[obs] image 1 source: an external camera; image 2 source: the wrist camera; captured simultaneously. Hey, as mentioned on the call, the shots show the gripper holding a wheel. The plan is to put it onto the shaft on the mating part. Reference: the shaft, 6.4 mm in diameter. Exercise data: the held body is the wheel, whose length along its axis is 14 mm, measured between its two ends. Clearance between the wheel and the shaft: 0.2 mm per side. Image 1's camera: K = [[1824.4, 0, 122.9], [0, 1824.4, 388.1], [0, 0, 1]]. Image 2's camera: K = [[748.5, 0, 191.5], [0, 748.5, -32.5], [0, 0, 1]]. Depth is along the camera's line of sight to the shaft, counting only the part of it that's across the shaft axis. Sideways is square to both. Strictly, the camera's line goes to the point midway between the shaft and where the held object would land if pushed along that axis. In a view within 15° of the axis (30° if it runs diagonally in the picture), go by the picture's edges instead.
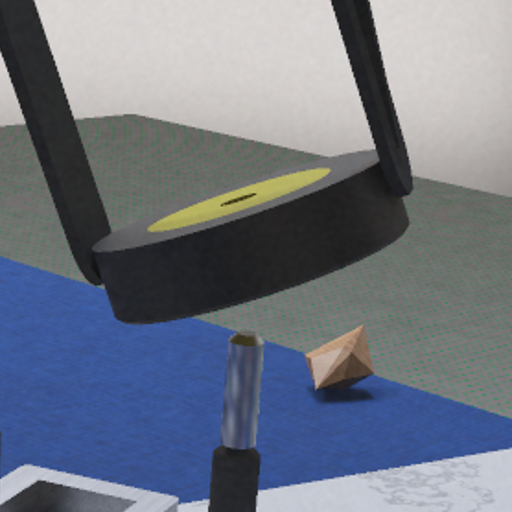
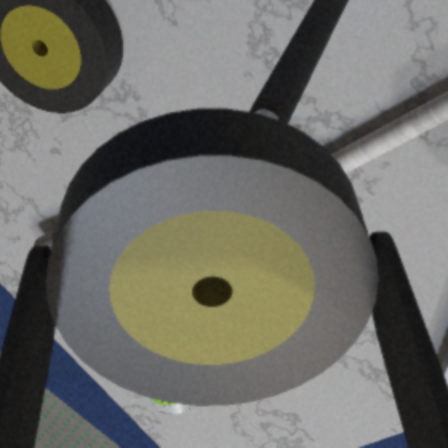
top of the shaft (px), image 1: [247, 333]
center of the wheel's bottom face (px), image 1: [261, 272]
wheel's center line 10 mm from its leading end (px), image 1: [244, 218]
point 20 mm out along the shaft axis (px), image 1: [256, 222]
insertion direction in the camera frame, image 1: [-0.06, 0.95, 0.30]
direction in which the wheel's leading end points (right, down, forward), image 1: [0.32, 0.93, 0.19]
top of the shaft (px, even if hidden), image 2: [233, 182]
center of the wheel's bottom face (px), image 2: [209, 232]
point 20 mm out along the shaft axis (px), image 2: [194, 255]
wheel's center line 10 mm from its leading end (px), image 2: [211, 275]
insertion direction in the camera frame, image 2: [0.38, -0.37, 0.85]
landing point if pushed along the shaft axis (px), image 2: [228, 196]
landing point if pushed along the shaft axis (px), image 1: [257, 328]
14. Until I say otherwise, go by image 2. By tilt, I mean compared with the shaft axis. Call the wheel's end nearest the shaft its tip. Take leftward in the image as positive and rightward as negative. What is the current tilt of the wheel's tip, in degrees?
21°
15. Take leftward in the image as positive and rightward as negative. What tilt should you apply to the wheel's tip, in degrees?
-21°
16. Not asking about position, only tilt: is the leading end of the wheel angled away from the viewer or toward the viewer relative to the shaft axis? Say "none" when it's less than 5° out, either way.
away
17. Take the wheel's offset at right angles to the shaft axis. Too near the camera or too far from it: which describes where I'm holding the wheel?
Too far from it.
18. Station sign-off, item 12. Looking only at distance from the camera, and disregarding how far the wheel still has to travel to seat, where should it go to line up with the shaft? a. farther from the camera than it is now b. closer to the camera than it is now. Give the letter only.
b
